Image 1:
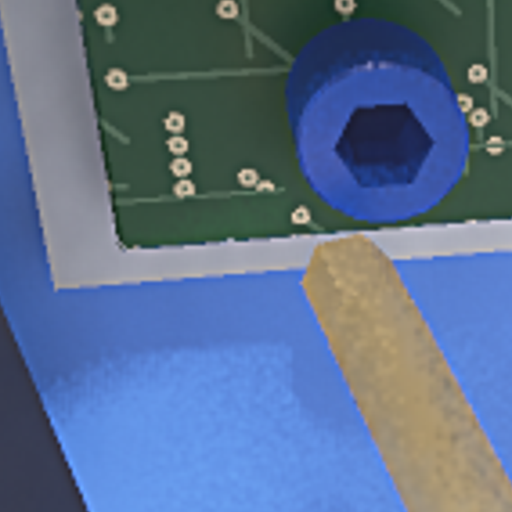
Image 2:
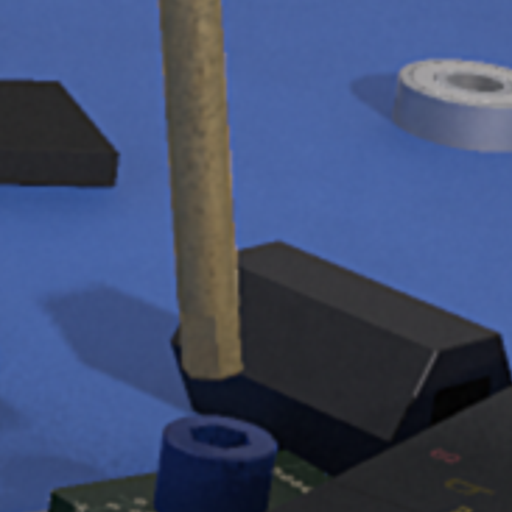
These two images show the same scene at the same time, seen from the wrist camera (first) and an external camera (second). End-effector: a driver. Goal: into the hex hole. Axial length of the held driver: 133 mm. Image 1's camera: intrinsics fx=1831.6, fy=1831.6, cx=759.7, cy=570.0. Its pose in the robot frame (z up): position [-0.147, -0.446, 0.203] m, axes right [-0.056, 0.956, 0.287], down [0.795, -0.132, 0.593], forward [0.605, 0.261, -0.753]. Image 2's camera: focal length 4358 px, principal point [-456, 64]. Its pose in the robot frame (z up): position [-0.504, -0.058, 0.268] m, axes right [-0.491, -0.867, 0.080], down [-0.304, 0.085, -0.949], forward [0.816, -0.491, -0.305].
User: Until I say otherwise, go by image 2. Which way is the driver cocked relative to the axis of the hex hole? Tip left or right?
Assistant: Right

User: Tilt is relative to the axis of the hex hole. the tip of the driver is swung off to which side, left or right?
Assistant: right

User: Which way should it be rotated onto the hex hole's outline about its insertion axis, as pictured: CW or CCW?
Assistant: CW

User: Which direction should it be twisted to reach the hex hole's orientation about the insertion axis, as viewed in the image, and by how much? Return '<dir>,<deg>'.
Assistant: clockwise,6

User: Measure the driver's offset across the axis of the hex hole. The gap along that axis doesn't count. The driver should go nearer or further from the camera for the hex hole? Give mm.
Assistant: Nearer, 10.3 mm.

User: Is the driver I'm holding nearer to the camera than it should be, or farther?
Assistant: It's farther than it should be.
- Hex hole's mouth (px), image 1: [384, 146]
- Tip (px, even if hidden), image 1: [344, 268]
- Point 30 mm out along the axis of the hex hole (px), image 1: [433, 302]
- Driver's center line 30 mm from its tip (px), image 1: [443, 466]
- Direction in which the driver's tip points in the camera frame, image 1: [-0.42, -0.65, 0.64]
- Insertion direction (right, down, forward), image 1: [-0.29, -0.59, 0.75]
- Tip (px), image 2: [212, 371]
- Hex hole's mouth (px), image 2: [220, 436]
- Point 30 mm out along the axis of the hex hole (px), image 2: [248, 234]
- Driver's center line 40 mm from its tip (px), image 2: [195, 101]
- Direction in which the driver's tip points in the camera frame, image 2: [0.10, 0.95, 0.29]
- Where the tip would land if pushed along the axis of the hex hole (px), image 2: [207, 407]
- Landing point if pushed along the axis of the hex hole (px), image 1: [338, 241]

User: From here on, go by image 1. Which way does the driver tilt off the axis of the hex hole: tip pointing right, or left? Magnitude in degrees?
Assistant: Left, 7 degrees

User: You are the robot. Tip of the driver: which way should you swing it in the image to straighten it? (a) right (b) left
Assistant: a
